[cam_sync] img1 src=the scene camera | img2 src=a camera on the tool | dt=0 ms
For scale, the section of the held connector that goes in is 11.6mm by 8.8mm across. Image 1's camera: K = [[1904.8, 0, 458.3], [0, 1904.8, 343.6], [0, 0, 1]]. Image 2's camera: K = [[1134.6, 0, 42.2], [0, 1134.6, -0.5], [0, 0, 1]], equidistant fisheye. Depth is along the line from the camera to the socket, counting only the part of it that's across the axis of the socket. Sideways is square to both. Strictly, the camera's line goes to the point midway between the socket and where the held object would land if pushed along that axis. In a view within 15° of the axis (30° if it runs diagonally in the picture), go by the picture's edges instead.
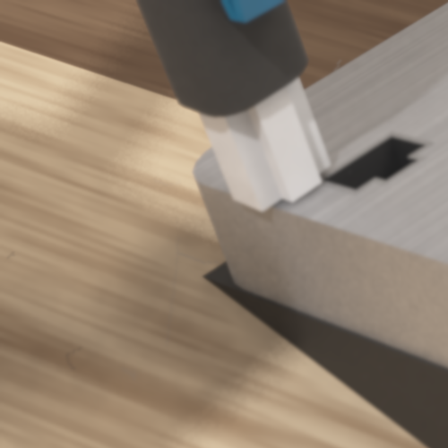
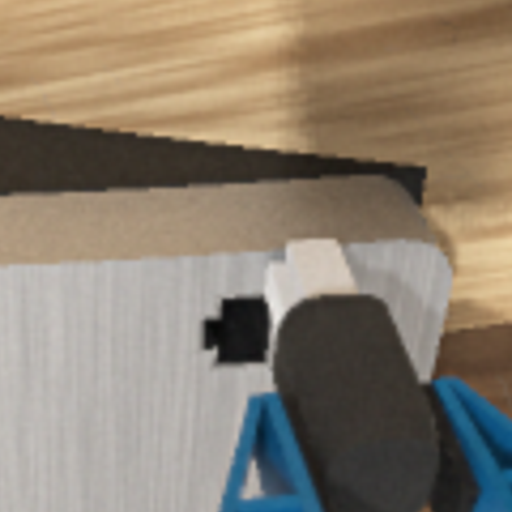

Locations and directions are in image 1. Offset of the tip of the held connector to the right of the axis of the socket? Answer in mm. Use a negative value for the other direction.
-12.0
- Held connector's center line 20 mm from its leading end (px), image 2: (339, 368)
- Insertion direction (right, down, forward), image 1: [0.26, 0.82, 0.51]
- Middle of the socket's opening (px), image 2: (244, 330)
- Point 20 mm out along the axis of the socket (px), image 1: (328, 22)
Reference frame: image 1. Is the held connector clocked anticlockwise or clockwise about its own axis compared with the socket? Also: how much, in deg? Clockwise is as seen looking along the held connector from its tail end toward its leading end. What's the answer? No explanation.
2.0 degrees clockwise
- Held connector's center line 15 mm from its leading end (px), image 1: (244, 83)
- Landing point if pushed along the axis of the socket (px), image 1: (284, 187)
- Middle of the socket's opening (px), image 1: (374, 163)
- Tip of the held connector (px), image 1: (282, 183)
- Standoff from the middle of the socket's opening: 0.5 mm
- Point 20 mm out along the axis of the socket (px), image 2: (273, 432)
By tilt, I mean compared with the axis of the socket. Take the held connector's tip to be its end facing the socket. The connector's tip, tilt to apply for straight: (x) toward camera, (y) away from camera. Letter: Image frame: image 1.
x
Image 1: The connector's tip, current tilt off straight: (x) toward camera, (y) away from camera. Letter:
y
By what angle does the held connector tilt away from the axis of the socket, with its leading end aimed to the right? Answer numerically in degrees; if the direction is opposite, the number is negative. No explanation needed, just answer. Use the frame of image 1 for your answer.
1.1
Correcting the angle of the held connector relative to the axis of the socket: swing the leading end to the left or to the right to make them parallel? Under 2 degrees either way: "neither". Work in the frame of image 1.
neither
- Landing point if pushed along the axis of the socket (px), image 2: (305, 272)
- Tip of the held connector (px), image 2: (306, 275)
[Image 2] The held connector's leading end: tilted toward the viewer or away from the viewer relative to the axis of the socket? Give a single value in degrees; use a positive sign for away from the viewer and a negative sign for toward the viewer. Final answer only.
3.2
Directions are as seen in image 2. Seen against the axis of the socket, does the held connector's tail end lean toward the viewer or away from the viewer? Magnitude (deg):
3.2 degrees toward
